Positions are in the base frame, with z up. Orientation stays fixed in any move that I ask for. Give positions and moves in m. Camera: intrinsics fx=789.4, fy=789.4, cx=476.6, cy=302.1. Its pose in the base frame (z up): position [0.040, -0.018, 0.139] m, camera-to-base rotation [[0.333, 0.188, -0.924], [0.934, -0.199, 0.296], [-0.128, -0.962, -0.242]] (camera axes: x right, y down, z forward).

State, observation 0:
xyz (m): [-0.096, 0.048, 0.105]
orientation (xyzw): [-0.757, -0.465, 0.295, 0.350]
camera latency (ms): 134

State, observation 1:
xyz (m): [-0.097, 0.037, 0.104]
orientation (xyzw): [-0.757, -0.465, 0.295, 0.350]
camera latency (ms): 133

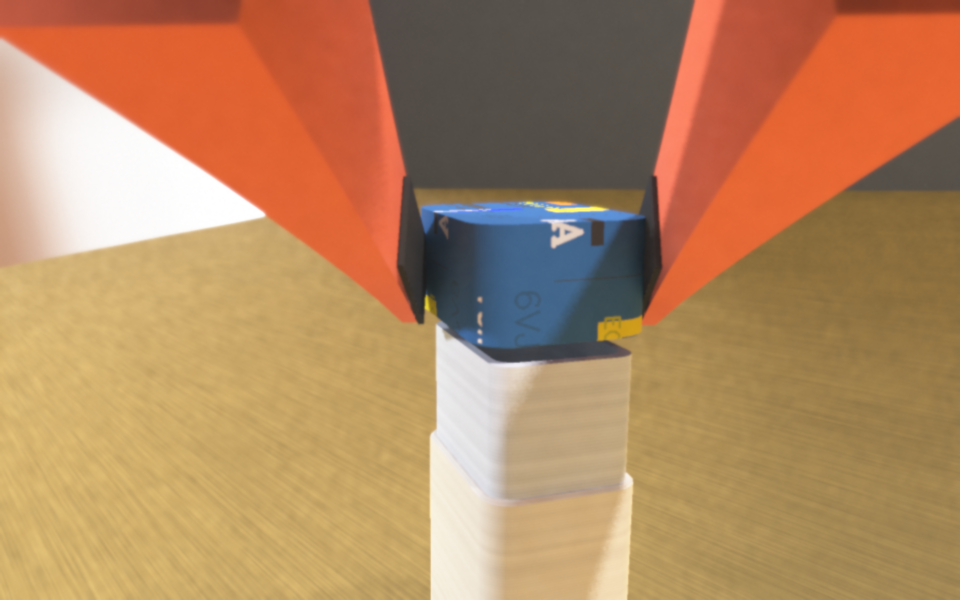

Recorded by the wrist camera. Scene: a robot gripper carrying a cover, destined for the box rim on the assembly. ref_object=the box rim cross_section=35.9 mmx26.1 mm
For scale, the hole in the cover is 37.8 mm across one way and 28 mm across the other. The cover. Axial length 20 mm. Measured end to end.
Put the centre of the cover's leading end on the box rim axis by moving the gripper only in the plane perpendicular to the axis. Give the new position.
[-0.094, 0.036, 0.104]
